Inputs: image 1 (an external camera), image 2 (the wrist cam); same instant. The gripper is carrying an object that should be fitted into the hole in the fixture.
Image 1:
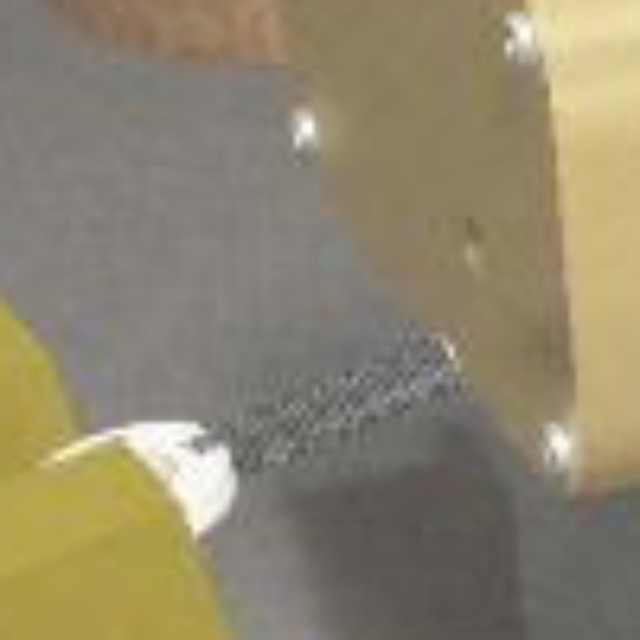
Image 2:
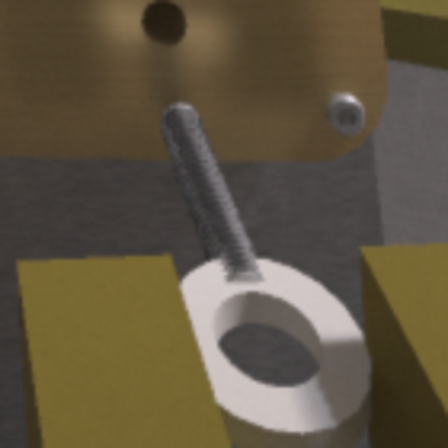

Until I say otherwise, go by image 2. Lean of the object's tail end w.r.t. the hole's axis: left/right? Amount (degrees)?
right, 2°
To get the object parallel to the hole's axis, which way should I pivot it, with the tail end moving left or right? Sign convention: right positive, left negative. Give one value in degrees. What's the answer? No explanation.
-2
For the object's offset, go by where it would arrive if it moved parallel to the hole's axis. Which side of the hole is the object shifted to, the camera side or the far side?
The far side, 9.3 mm.
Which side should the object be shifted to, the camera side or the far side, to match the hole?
The camera side, 9.3 mm.
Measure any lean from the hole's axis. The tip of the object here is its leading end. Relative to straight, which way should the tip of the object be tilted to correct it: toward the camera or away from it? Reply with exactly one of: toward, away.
away
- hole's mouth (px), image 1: (474, 246)
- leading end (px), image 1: (450, 360)
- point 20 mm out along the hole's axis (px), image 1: (235, 291)
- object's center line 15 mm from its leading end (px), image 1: (284, 429)
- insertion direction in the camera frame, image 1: [0.89, -0.23, 0.39]
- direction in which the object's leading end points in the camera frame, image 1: [0.84, -0.41, 0.36]
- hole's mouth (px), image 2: (164, 23)
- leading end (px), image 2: (179, 123)
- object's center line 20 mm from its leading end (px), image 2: (235, 269)
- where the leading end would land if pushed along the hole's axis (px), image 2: (175, 109)
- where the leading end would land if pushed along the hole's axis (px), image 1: (486, 353)
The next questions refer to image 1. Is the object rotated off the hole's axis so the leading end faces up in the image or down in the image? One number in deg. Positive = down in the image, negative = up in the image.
-11
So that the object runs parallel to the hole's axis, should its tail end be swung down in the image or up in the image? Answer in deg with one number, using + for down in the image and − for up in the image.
-11
